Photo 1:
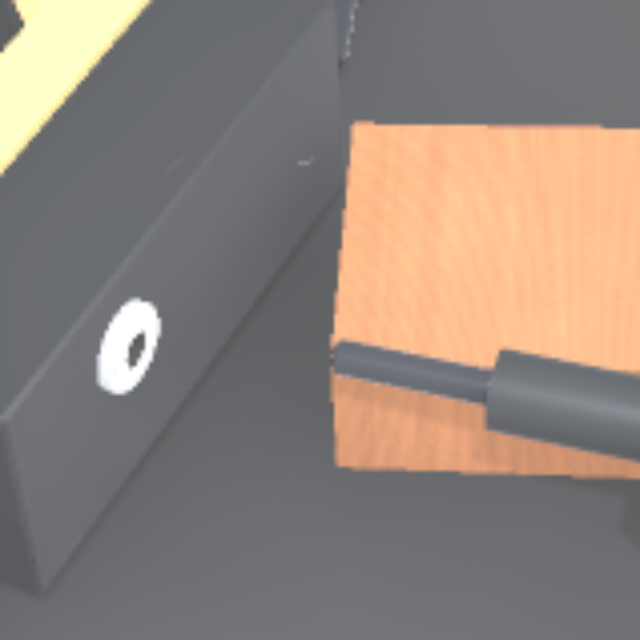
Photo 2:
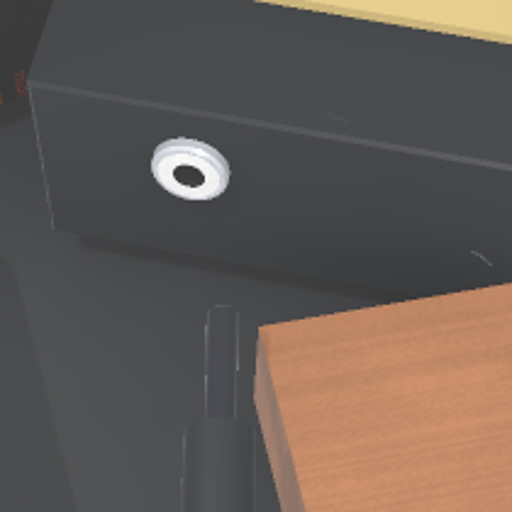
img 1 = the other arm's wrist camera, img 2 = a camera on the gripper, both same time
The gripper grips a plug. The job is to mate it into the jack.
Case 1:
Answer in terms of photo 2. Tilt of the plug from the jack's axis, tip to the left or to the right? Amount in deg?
11° left

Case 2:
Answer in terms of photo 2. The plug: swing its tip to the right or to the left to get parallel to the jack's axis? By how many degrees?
11° right

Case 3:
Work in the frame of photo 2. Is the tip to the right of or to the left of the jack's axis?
Right

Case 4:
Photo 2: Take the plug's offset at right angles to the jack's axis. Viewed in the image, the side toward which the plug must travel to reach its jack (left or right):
Left
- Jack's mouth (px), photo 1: [136, 350]
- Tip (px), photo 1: [334, 355]
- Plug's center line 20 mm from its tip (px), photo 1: [513, 392]
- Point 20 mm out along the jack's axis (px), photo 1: [295, 411]
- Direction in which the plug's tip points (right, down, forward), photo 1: [-0.94, -0.18, 0.28]
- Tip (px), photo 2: [222, 310]
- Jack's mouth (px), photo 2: [188, 175]
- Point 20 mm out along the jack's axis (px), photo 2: [156, 298]
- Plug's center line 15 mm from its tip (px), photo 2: [220, 413]
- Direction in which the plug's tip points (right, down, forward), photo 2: [0.01, -0.93, 0.37]
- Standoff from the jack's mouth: 20.1 mm
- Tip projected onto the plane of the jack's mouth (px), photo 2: [252, 187]
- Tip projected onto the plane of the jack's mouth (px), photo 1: [176, 296]

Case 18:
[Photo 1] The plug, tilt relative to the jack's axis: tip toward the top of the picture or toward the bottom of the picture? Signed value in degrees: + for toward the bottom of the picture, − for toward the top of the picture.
9

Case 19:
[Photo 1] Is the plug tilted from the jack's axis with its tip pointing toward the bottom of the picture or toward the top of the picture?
Down

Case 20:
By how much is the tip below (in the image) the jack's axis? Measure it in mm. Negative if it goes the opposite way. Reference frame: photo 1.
-7.1
